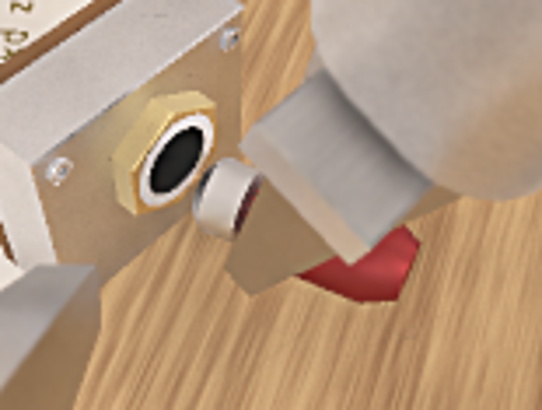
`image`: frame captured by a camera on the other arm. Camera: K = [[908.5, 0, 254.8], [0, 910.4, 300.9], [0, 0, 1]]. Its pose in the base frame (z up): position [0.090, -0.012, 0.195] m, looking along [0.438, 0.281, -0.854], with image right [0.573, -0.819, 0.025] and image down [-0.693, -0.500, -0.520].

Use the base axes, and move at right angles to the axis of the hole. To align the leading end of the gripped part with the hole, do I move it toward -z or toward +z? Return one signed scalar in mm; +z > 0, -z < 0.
3
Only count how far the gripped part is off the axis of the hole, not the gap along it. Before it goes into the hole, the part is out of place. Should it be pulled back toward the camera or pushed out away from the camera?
Pulled back
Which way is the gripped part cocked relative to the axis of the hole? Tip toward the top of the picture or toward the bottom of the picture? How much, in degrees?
Down, 14°
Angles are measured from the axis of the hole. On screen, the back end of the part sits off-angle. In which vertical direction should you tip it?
Down
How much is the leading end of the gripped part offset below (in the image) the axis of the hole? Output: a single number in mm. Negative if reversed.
2
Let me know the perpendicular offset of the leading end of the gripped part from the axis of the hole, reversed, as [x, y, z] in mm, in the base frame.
[-0.2, 0.0, 3.4]
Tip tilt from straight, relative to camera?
8° toward the camera.
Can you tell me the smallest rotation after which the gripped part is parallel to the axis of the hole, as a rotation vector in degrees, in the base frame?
[0, 0, -16]
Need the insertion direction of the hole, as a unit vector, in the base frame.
[0.11, 0.99, 0.00]
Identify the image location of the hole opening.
(176, 161)
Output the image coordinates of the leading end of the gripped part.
(205, 190)
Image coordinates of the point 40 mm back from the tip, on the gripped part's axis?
(367, 255)
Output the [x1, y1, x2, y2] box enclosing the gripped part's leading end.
[192, 164, 217, 215]
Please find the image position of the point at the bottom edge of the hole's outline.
(153, 193)
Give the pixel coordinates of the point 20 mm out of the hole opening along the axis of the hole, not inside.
(242, 208)
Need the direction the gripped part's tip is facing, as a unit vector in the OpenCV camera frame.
[-0.90, -0.38, 0.21]
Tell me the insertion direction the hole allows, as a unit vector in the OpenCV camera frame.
[-0.75, -0.58, 0.33]
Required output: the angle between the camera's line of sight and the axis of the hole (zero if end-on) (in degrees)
62°
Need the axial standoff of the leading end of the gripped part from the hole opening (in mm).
9 mm
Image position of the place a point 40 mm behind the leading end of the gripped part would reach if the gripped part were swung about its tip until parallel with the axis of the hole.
(342, 290)
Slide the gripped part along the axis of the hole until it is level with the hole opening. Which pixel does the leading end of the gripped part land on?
(178, 170)
